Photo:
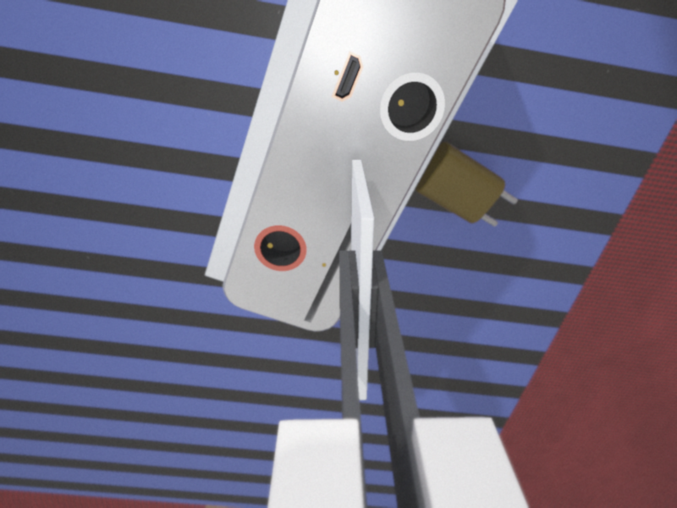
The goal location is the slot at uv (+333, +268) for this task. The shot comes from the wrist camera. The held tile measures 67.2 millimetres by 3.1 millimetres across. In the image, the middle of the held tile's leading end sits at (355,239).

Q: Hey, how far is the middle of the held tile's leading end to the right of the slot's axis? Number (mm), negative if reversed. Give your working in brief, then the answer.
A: Leading end at (355,239), slot at (333,268)
Gap along the axis ≈ 6.7 mm
Pushed straight in, it lands at (354,232)
Its miss has a component of 22.1 px to the right
Scale that way ≈ 2.24 px/mm
Offset = 22.1 / 2.24 = 9.9 mm
Final answer: 9.9
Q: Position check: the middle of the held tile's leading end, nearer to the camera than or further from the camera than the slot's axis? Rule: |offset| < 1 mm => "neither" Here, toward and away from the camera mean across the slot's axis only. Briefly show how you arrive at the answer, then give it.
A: Leading end at (355,239), slot at (333,268)
Gap along the axis ≈ 6.7 mm
Pushed straight in, it lands at (354,232)
Its miss has a component of 35.1 px nearer to the camera
Scale that way ≈ 1.96 px/mm
Offset = 35.1 / 1.96 = 17.9 mm
Final answer: Nearer
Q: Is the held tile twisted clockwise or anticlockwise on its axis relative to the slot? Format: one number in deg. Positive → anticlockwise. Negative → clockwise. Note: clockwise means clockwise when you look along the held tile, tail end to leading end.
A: 23
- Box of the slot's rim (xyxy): [303, 202, 369, 322]
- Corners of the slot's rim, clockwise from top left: (360,202), (369,205), (310,322), (303,320)
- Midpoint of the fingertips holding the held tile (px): (359,279)
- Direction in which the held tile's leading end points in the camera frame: [-0.01, -0.49, 0.87]
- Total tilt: 1 deg
